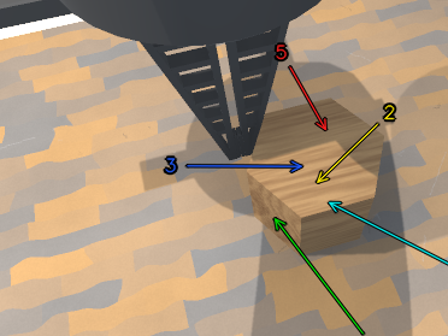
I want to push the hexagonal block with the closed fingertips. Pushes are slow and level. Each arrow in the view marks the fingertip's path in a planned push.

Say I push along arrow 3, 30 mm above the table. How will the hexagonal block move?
It slides along with almost no turn.
